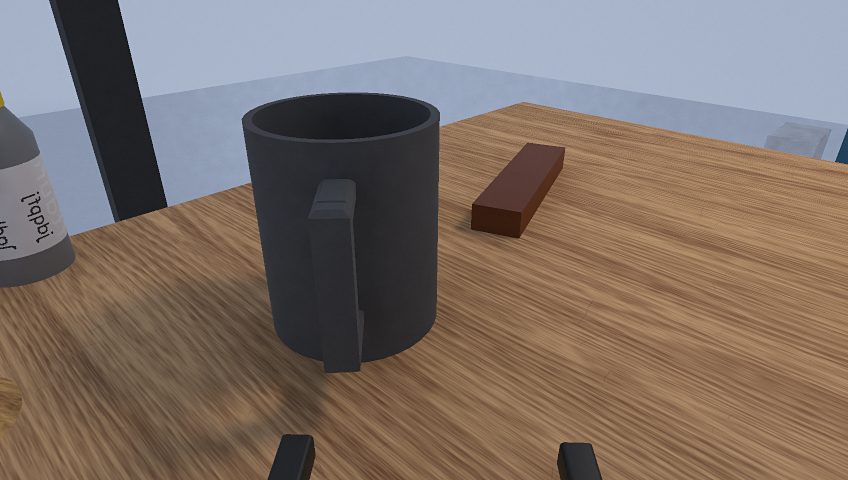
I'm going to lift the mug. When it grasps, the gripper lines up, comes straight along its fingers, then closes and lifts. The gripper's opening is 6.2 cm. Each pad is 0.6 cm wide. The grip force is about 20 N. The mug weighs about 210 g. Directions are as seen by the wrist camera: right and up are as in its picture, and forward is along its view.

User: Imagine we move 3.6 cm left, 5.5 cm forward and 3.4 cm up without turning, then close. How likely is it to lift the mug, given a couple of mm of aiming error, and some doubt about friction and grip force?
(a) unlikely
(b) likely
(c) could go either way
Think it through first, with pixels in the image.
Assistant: Open fingertips: (246, 291) and (418, 295)
Their height above the table: 3.7 cm
Way in: clear.
The fingers overlap it by 2.2 cm from their tips.
Width at the pads: 1.1 cm
Once gripped, the pads press on it head-on.
Weight: about 210 g
Center of mass: (350, 240)
The pads can hold that.
Answer: b

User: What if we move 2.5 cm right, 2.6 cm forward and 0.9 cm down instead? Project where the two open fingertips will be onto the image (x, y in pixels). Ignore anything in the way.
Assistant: (413, 440) and (617, 446)

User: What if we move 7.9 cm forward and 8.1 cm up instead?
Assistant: (354, 170) and (508, 172)

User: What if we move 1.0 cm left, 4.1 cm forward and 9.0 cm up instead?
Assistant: (310, 128) and (497, 130)
